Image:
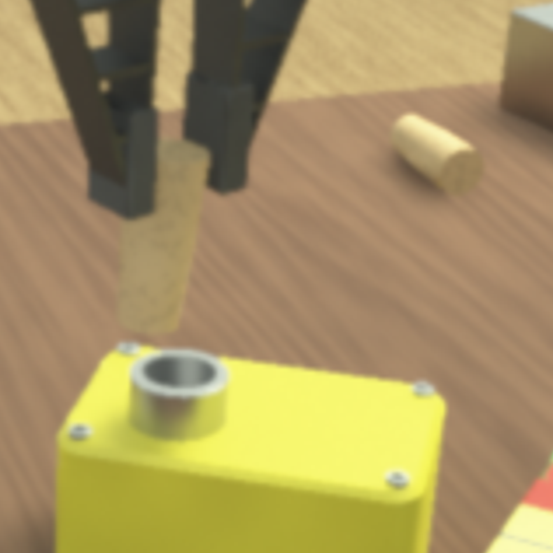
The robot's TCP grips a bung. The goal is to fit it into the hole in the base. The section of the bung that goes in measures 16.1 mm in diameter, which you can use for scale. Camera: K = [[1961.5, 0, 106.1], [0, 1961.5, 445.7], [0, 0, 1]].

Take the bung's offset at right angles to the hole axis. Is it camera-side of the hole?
Yes.

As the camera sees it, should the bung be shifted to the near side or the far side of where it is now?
the far side

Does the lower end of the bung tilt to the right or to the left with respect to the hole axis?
left

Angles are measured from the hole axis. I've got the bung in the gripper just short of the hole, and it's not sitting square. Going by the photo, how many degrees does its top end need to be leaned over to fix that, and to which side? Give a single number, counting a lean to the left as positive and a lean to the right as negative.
5°
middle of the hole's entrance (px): (179, 371)
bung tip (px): (147, 321)
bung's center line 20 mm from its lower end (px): (158, 234)
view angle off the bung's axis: 68 degrees
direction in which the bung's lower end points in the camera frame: [-0.10, 0.90, 0.43]
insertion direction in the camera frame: [-0.02, 0.87, 0.49]
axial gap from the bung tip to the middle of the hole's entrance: 13.6 mm
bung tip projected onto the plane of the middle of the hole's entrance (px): (145, 377)
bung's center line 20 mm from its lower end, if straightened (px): (150, 236)
